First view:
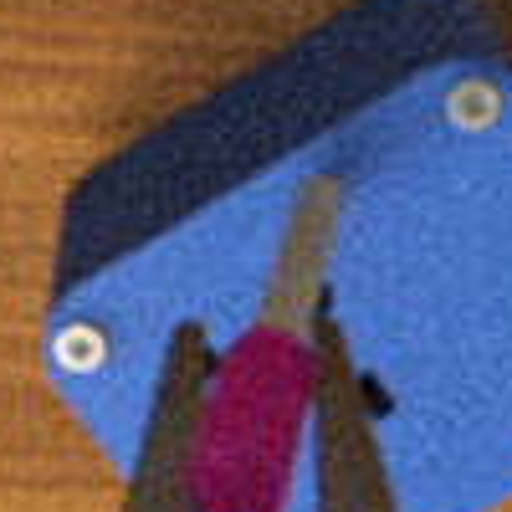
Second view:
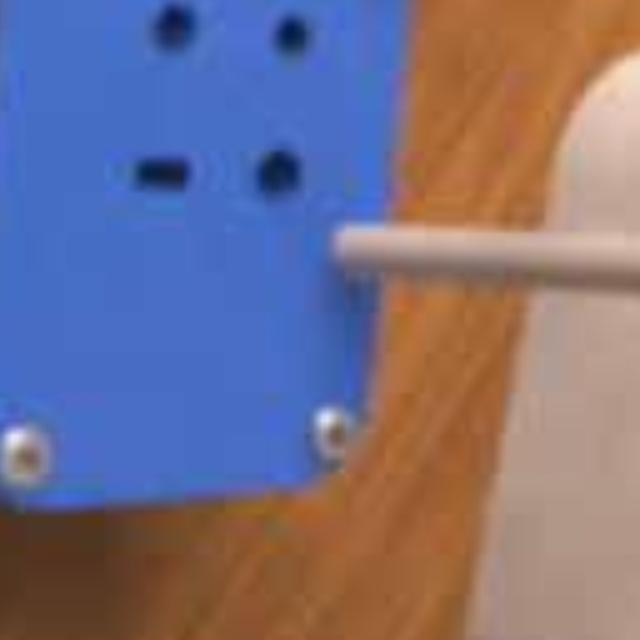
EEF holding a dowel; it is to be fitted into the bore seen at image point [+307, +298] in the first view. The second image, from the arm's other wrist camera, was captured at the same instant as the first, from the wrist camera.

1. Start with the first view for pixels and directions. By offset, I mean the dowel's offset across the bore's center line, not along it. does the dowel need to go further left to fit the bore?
yes
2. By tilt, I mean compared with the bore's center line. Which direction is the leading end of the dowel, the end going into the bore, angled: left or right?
right
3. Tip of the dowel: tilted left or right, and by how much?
Right by 9°
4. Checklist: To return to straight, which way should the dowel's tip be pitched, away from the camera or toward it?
The tip should be pitched 3° toward the camera.
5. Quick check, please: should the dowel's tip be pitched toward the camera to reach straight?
Yes
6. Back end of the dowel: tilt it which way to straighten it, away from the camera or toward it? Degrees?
Away from the camera, 3°
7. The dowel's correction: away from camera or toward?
Away from the camera.
